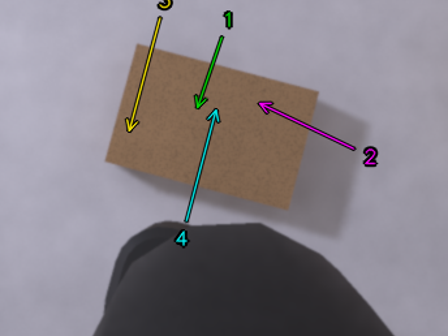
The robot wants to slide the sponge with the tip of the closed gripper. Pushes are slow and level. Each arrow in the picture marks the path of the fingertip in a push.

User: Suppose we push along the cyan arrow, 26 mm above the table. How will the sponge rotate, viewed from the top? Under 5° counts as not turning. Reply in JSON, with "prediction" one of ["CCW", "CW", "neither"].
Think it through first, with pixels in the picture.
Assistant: The push goes from (186, 221) to (216, 110).
In the picture, it goes mostly up.
The center of mass is at (212, 128).
The push's line passes through the center of mass.
Pushing up, through the center of mass, slides it with almost no turn.
Answer: {"prediction": "neither"}
